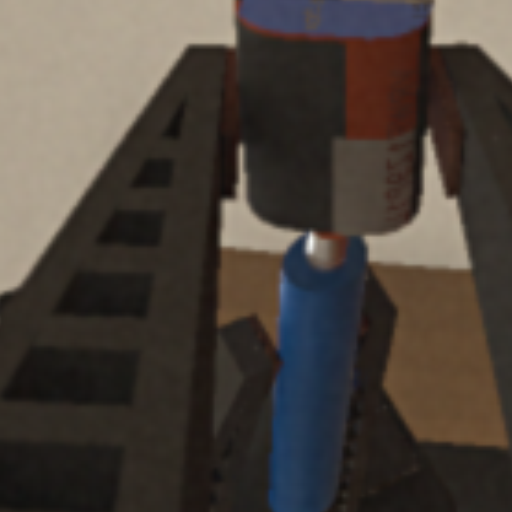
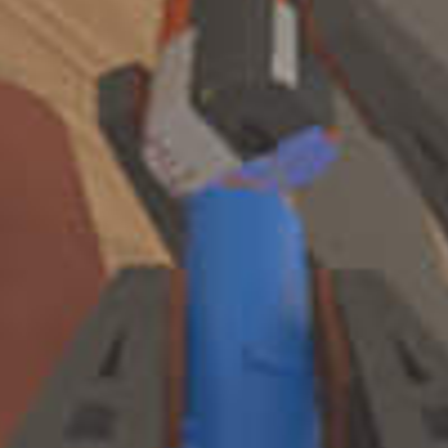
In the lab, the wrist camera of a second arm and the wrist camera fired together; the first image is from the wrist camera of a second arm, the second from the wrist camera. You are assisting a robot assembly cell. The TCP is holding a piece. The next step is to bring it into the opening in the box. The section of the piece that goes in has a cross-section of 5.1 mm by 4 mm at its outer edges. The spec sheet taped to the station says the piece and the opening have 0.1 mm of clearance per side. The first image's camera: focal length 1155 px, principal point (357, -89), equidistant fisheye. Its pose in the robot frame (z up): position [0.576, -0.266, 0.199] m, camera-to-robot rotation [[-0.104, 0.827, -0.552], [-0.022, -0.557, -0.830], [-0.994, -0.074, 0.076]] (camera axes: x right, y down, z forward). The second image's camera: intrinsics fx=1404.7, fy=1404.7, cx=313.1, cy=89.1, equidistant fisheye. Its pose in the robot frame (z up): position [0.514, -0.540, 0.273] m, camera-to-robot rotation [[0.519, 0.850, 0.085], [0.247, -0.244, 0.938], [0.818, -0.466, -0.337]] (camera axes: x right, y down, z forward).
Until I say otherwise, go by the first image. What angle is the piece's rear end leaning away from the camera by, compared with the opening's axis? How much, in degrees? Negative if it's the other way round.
1

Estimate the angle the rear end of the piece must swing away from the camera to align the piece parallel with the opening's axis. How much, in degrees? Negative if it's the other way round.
-1

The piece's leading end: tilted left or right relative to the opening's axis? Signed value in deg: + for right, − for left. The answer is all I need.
4

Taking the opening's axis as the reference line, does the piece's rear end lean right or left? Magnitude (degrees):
Left, 4°

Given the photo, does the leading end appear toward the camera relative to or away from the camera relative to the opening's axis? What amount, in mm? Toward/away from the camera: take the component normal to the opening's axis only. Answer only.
Toward, 0.4 mm

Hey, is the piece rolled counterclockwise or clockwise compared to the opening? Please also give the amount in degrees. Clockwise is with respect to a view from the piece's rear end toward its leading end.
Unclear from this view: probably between 25° counterclockwise and 53° counterclockwise. A closer look or another angle would help.

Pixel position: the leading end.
(328, 226)

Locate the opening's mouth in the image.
(312, 183)

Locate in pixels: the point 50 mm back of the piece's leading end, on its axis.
(307, 450)

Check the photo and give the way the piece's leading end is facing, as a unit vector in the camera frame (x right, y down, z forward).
[0.08, -0.87, -0.49]

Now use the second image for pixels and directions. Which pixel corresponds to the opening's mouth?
(258, 139)

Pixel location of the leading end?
(242, 188)

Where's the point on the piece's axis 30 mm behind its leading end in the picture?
(250, 393)

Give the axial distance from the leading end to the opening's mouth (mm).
6.8 mm

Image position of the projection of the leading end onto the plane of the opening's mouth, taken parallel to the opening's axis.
(245, 148)

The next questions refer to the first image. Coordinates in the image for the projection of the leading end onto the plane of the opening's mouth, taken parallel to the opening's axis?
(328, 186)

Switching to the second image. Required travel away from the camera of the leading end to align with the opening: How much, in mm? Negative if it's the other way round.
-1.3

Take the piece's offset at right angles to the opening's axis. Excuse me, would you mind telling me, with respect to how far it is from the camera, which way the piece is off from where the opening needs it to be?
Too far from the camera
